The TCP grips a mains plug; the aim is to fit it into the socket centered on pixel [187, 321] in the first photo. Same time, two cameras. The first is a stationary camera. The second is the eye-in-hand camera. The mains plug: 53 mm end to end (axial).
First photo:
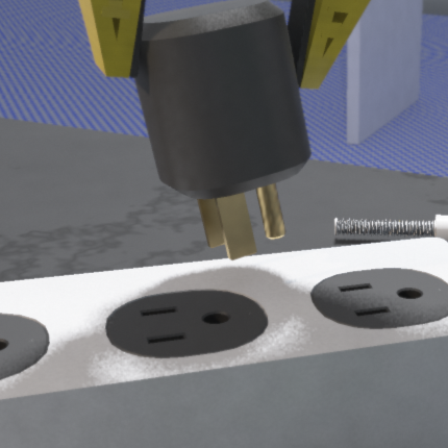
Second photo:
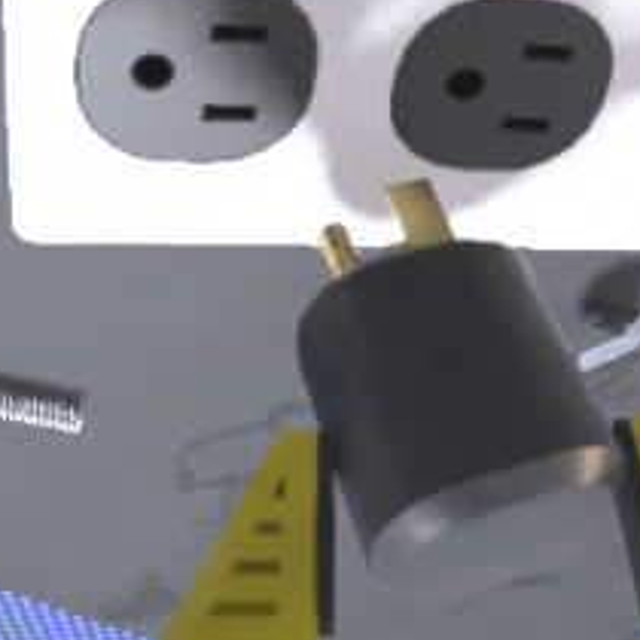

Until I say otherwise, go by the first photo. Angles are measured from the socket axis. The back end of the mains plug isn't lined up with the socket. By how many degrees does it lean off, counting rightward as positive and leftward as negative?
-9.9°

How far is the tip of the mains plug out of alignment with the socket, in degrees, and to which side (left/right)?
9.9 degrees, right

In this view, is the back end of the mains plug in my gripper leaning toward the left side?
Yes

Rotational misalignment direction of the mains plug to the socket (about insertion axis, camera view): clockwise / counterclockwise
counterclockwise

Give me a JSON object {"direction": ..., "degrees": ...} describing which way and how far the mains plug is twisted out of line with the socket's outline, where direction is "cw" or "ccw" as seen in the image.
{"direction": "ccw", "degrees": 12.0}

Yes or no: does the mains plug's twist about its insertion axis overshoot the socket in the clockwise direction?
No

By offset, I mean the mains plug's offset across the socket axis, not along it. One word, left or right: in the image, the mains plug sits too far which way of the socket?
right

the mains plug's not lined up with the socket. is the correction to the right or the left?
to the left

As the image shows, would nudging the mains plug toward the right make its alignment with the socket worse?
Yes

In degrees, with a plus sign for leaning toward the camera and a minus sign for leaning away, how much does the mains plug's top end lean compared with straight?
-4.5°

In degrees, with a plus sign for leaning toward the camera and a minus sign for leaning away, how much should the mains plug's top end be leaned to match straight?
+4.5°

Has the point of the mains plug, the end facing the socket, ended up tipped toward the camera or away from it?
Toward the camera

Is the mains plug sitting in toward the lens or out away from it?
out
